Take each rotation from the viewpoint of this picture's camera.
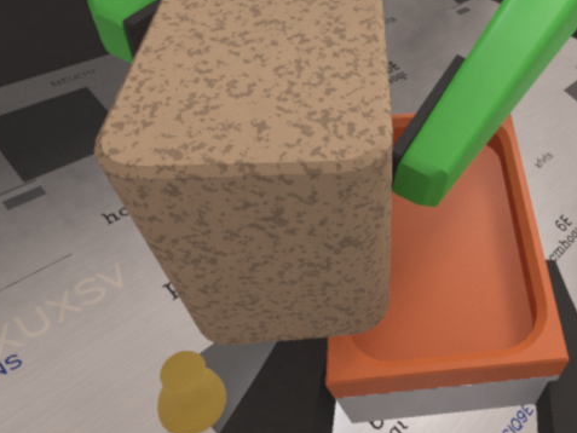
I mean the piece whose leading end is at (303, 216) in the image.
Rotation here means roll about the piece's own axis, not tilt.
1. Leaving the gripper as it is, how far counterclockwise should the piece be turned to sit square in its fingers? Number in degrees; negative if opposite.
-29
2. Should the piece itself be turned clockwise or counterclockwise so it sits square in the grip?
clockwise
